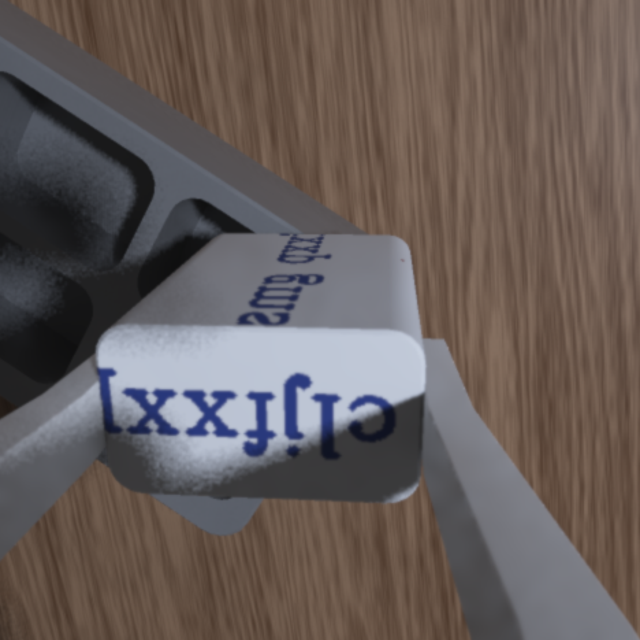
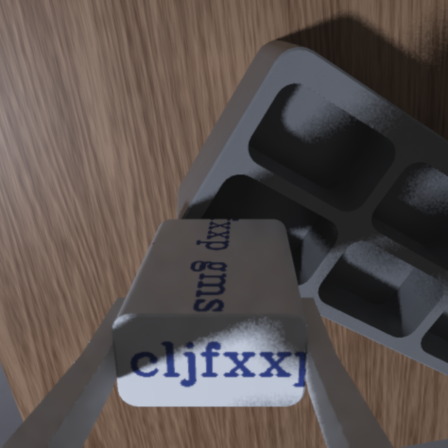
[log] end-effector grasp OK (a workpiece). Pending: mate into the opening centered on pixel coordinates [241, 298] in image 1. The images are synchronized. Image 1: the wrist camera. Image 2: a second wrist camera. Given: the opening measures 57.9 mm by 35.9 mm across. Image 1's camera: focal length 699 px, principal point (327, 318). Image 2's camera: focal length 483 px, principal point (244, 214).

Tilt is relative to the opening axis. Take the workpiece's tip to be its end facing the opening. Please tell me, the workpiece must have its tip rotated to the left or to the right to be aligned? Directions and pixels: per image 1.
To the right.
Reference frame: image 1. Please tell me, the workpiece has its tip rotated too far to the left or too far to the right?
Too far to the left.
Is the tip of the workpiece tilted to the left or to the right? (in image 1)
The tip is tilted to the left.
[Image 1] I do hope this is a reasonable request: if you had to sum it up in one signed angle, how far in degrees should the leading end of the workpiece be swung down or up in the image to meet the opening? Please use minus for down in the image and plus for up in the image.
-3.2°
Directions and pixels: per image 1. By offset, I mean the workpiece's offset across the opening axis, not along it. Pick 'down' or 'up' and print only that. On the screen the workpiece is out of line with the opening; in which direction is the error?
up
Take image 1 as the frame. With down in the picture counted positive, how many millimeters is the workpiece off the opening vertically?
-4 mm
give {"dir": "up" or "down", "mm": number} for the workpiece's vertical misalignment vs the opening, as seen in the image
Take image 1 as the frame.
{"dir": "up", "mm": 4}
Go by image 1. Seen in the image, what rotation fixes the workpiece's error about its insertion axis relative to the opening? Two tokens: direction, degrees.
clockwise 31.2
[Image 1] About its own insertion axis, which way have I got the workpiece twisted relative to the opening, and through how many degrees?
Counterclockwise, through 31.2 degrees.
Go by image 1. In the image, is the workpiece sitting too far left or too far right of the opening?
Right
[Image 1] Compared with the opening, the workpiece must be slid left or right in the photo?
Left
